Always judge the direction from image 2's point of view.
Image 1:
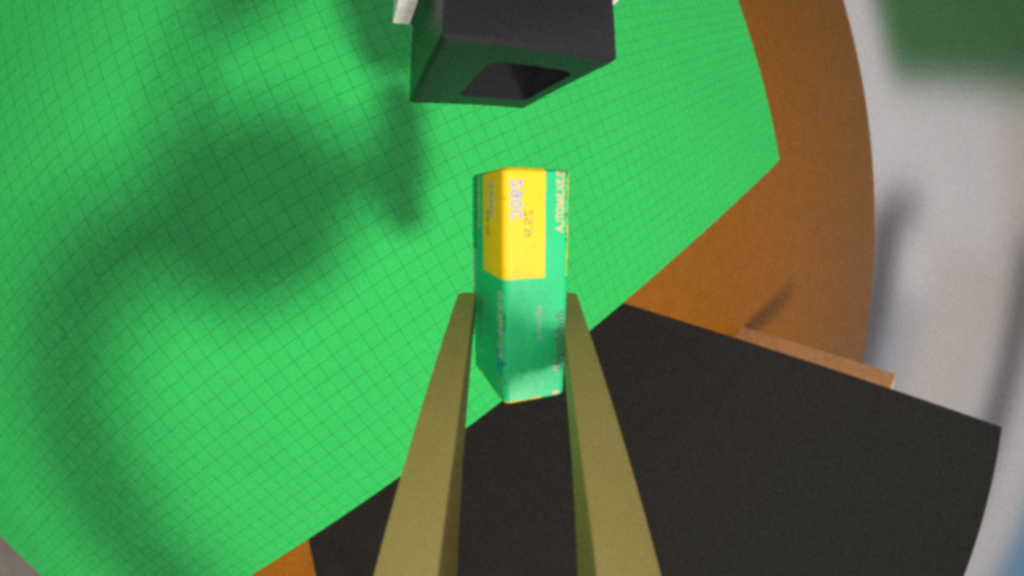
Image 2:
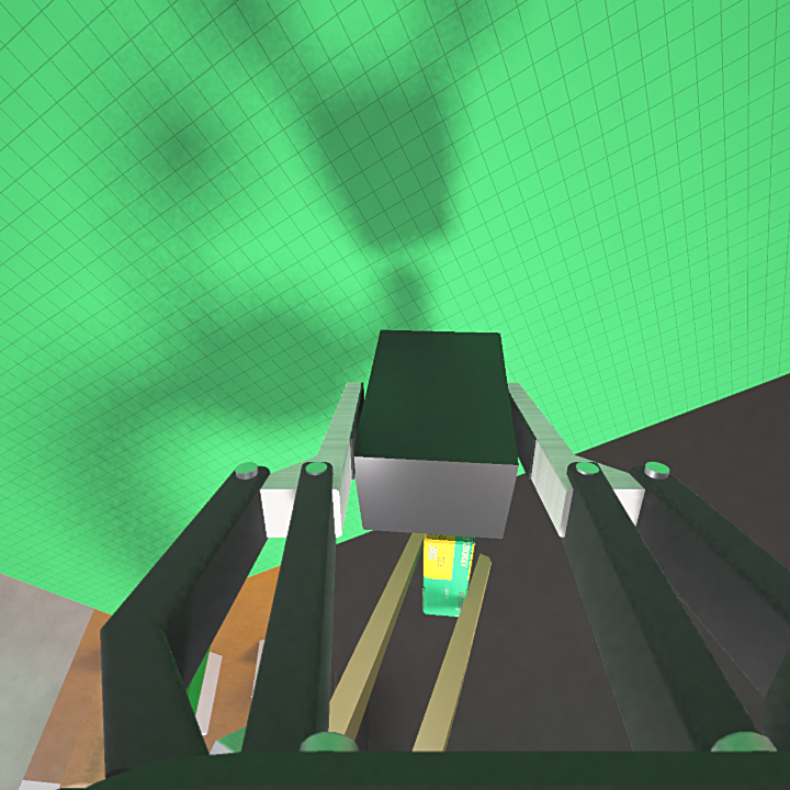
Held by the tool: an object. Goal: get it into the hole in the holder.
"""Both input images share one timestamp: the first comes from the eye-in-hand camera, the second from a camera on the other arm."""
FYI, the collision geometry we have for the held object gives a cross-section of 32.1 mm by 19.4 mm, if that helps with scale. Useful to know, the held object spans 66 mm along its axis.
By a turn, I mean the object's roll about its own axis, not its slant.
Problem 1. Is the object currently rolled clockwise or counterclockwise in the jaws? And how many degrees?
21 degrees counterclockwise

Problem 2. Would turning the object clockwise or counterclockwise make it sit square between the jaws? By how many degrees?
21 degrees clockwise
